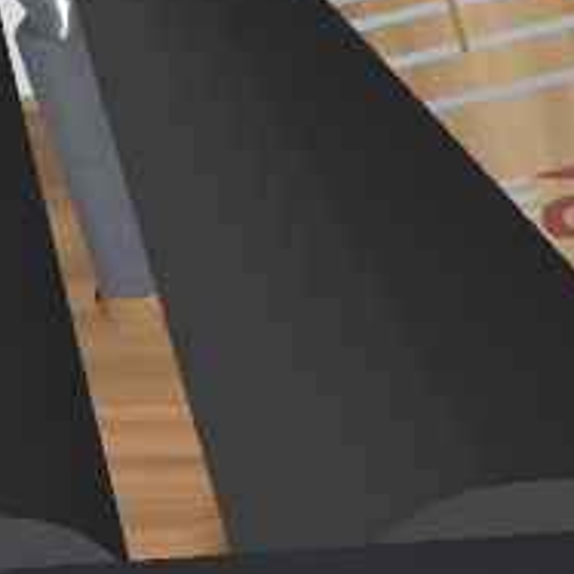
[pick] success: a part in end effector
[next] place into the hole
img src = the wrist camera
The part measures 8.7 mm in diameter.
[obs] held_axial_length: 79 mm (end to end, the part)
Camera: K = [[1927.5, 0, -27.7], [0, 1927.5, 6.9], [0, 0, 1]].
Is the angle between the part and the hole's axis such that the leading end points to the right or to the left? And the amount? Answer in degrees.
right, 23°
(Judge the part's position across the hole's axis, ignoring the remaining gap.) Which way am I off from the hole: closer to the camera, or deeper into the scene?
Deeper into the scene.
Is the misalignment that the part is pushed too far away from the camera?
Yes
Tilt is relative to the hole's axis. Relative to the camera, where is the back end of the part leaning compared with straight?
Away from the camera
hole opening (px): [135, 298]
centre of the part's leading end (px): [136, 278]
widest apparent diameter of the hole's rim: 81 px
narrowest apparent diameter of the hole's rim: 70 px
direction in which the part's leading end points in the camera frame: [0.28, 0.82, 0.50]
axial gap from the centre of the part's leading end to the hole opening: 2.9 mm
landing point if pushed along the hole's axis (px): [134, 290]
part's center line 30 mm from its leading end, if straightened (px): [169, 128]
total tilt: 28°
